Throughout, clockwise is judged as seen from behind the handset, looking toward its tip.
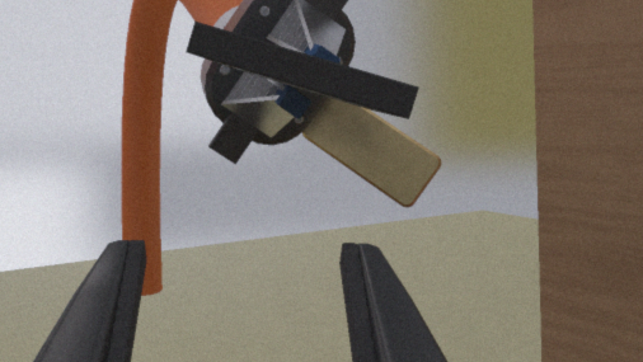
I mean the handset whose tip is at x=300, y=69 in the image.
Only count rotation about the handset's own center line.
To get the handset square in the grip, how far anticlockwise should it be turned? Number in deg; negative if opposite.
+17
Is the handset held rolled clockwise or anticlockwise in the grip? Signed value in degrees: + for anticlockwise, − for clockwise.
-17
